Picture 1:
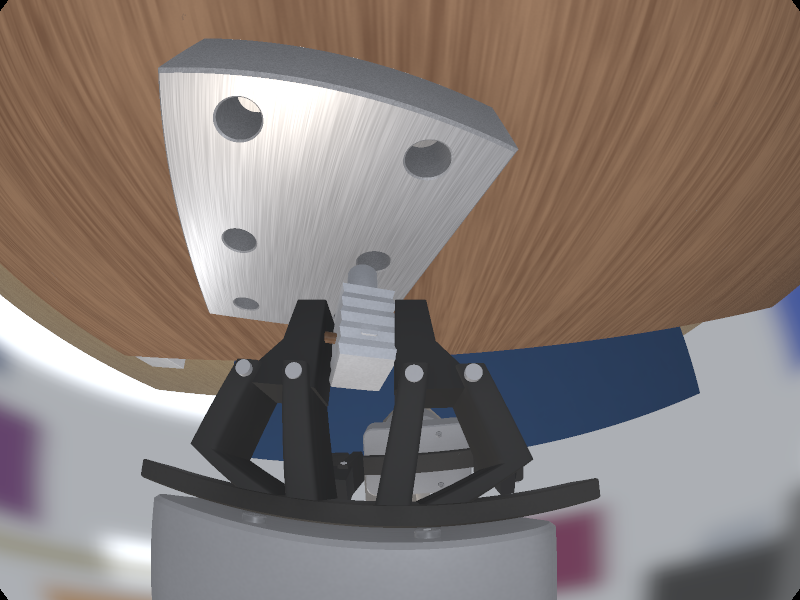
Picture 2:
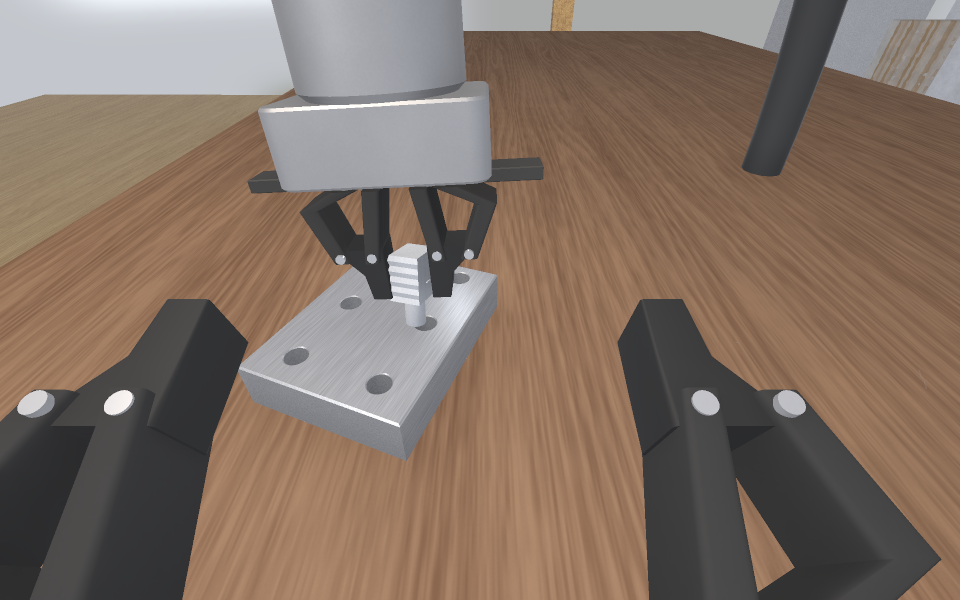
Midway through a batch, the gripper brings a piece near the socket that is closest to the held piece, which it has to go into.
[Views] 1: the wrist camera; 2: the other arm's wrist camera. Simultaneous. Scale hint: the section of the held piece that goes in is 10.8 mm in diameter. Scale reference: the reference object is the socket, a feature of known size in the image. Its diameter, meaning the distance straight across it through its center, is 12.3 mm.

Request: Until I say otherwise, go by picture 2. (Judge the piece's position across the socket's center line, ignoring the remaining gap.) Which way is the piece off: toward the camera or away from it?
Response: Toward the camera, 2 mm.

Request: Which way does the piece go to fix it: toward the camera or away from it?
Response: Away from the camera, 2 mm.

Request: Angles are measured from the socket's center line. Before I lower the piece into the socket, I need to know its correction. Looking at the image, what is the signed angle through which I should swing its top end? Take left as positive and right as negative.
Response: 3°

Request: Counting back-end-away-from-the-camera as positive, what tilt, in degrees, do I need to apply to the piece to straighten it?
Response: -12 degrees

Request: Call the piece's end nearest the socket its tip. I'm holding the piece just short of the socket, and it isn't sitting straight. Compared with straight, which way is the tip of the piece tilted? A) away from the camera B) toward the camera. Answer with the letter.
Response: B

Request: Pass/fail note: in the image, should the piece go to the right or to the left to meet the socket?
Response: To the right
